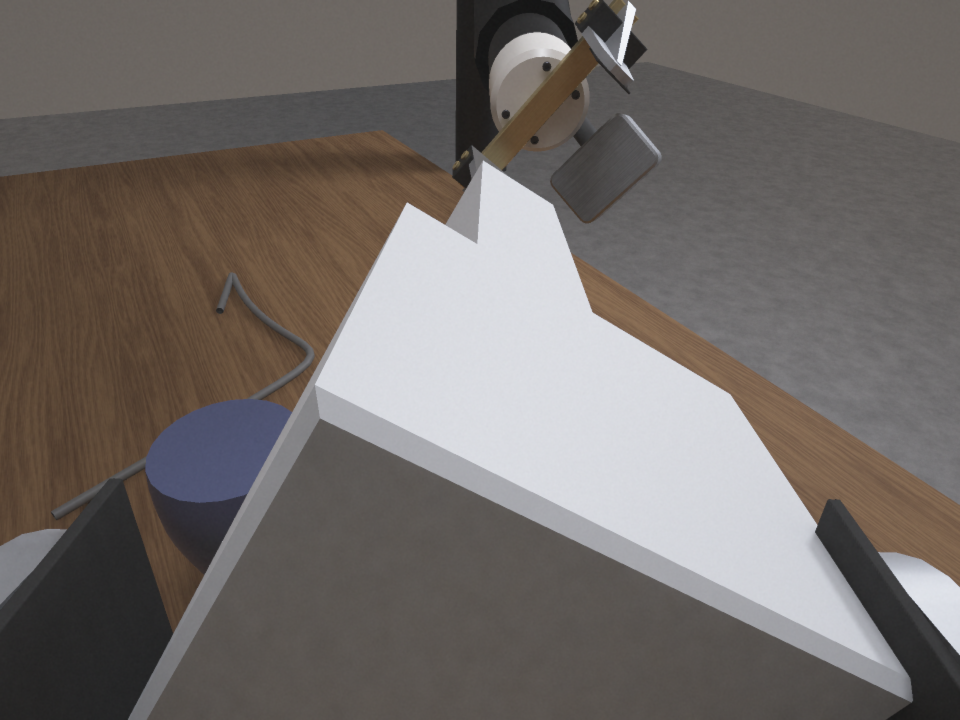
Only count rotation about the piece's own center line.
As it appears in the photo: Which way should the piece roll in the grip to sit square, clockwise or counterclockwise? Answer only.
Counterclockwise

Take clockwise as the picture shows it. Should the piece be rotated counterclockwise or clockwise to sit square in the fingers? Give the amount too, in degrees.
Counterclockwise, 30°
